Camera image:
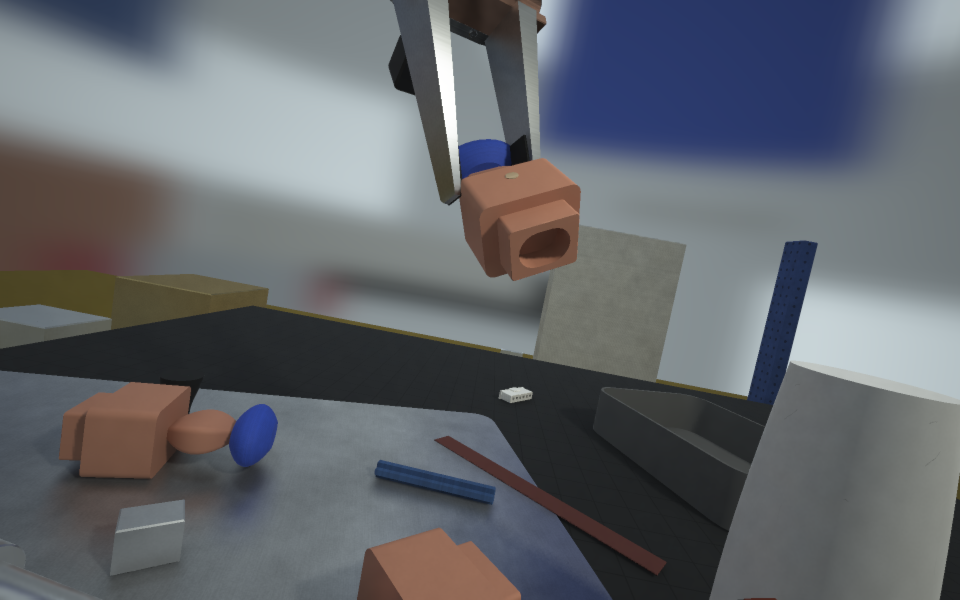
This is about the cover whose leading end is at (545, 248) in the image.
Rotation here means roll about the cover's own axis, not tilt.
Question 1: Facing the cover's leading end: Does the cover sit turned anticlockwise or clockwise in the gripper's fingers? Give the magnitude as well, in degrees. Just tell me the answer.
anticlockwise, 29 degrees
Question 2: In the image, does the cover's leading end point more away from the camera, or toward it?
toward
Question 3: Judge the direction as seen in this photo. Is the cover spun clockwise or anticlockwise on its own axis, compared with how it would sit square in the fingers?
anticlockwise
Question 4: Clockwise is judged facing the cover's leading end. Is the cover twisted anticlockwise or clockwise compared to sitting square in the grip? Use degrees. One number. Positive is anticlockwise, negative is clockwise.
+29
